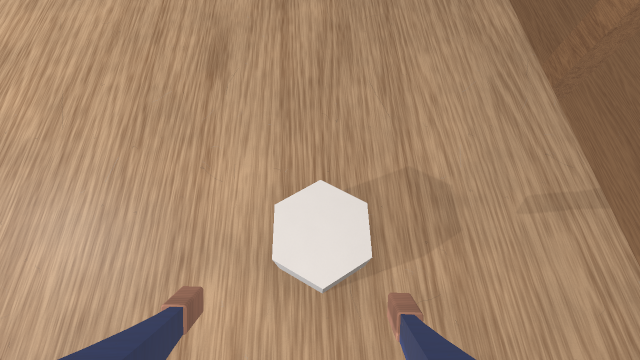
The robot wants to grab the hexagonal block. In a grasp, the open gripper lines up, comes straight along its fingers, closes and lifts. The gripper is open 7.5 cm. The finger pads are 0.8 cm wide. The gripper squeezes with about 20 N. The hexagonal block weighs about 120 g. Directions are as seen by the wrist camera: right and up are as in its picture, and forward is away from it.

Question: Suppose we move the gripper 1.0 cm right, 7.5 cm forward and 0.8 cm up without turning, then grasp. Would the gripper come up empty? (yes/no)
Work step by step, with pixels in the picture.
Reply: Open fingertips: (263, 241) and (376, 244)
Their height above the table: 3.5 cm
Way in: clear.
The fingers overlap it by 0.5 cm from their tips.
Width at the pads: 6.4 cm
Once gripped, the pads press on it head-on.
Weight: about 120 g
Center of mass: (321, 236)
The pads can hold that.
Answer: no

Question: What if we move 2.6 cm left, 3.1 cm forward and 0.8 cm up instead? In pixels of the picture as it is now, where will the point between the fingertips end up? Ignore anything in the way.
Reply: (250, 260)

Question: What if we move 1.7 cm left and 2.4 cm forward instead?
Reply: (265, 282)
